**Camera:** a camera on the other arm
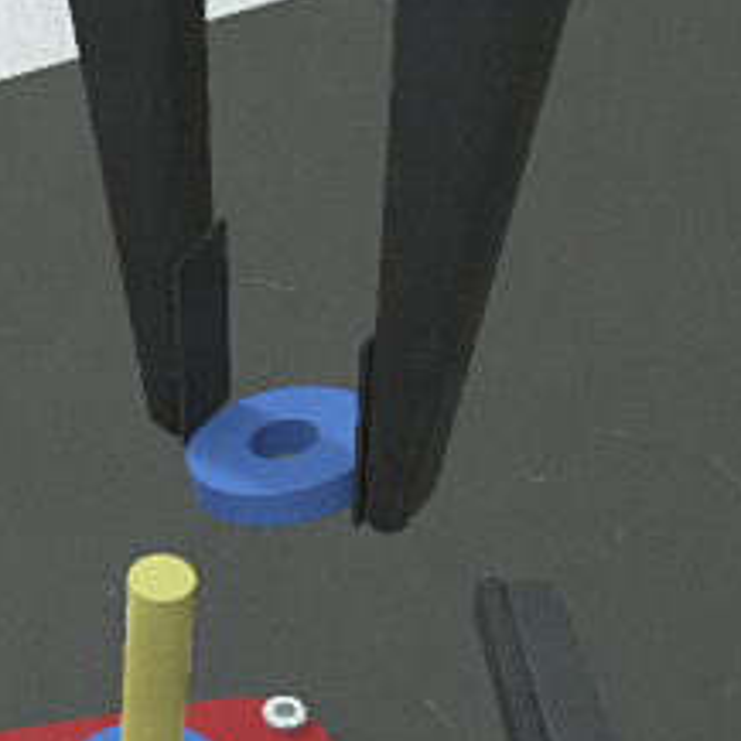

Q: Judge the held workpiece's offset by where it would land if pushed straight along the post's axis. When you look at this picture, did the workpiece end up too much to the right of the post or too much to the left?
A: right

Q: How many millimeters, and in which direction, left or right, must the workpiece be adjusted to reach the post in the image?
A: 13.9 mm, left

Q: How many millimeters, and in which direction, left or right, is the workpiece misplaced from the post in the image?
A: 13.9 mm, right

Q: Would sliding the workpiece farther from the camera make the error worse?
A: Yes

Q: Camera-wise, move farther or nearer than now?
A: Nearer

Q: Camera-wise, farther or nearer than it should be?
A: Farther

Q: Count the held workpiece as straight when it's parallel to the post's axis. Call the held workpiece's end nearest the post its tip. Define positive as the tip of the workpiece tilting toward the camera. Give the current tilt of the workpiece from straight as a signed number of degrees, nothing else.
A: 7

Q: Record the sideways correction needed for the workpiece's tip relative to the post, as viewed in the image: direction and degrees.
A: Left, 15°
